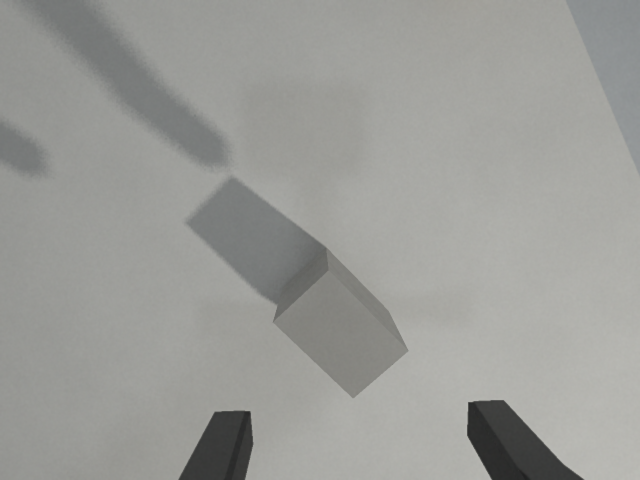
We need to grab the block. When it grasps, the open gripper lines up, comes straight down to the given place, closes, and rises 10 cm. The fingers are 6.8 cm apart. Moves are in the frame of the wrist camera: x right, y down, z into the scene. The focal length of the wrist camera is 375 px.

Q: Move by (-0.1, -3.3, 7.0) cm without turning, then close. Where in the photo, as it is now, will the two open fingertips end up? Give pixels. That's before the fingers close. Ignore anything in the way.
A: (274, 291) and (409, 285)

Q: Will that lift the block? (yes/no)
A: no

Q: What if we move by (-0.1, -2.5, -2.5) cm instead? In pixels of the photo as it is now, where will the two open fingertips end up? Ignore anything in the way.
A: (229, 376) and (502, 364)

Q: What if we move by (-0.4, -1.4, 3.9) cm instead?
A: (260, 346) and (422, 340)
